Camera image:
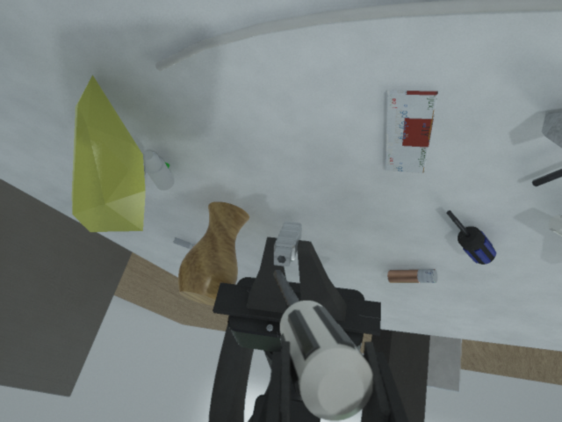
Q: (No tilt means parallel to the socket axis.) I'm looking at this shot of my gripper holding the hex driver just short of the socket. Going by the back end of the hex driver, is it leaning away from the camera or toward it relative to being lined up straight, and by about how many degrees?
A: Toward the camera, 24°
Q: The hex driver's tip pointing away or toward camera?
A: away
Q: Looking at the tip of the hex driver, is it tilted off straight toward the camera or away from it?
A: Away
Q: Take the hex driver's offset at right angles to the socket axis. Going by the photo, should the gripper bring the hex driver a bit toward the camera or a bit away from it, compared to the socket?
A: A bit toward the camera, 2 mm.
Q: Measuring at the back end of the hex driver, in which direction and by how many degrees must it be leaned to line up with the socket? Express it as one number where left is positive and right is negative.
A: +10°
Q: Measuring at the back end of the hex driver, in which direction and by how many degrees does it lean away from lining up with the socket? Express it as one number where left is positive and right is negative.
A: -10°
